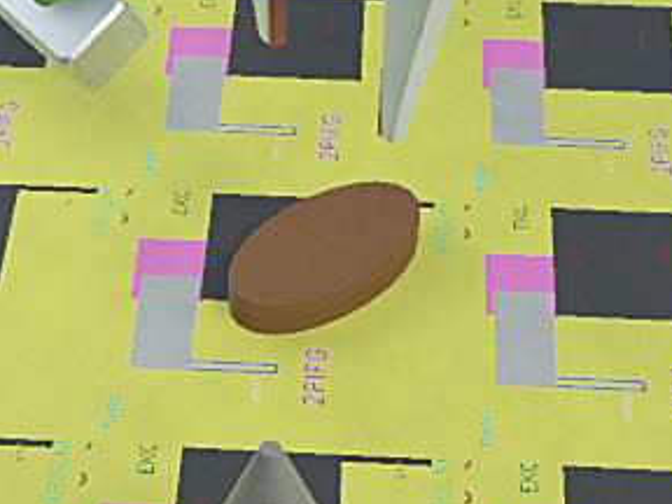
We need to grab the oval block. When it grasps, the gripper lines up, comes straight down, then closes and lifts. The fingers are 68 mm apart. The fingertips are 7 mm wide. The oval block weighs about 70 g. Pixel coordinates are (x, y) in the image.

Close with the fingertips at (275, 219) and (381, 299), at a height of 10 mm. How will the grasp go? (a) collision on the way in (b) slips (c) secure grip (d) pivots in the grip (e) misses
c
